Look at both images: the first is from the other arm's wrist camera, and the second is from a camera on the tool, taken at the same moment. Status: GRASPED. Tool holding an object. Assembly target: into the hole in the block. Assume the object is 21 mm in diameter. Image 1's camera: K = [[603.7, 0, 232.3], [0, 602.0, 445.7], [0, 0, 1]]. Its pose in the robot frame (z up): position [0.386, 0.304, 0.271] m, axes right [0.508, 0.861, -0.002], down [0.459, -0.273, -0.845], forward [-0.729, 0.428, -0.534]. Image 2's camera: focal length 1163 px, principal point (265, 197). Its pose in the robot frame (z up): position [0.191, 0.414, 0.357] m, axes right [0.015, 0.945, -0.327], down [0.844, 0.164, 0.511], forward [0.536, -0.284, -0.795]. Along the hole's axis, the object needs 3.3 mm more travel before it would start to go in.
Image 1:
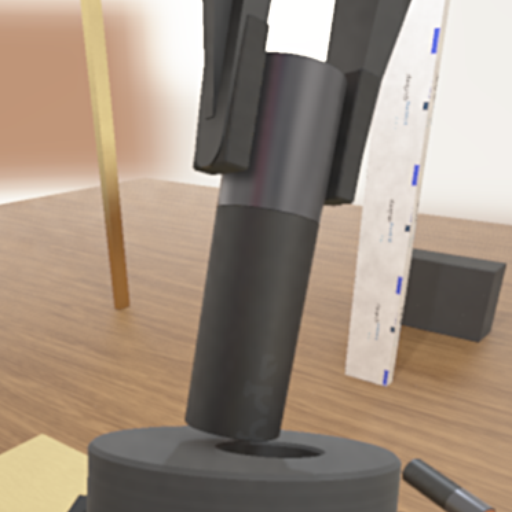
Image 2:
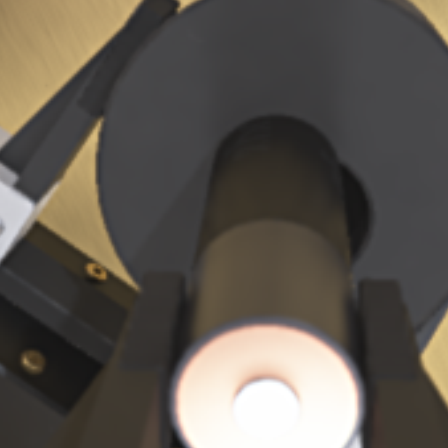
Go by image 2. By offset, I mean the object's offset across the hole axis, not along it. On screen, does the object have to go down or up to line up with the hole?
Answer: Down
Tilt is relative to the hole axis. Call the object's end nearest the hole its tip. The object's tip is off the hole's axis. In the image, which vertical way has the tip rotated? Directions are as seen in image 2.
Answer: Up
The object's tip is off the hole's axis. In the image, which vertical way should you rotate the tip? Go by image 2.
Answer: Down
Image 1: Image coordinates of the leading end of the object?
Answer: (231, 428)
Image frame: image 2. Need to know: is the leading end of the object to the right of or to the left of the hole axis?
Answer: left
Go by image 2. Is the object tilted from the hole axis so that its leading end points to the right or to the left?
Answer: left
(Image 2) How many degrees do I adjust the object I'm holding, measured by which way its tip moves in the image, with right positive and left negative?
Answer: 3°
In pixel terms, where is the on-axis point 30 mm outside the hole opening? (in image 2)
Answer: (296, 270)
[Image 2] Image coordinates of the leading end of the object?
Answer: (276, 175)
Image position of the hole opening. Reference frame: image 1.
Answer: (269, 448)
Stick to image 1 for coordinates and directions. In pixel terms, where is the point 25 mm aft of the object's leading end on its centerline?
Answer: (251, 312)
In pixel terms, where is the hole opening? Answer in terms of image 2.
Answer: (304, 217)
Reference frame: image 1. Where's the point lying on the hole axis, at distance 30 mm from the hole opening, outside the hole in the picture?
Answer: (278, 303)
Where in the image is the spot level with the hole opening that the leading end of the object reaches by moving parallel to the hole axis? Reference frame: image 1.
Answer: (231, 443)
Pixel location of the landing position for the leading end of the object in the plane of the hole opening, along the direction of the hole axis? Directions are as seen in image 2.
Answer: (277, 170)
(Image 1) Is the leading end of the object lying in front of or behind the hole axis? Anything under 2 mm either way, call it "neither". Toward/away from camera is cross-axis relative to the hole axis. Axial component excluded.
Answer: behind
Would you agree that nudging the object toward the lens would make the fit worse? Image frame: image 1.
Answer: No
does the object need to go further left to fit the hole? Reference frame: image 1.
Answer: no
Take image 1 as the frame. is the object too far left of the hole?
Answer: yes
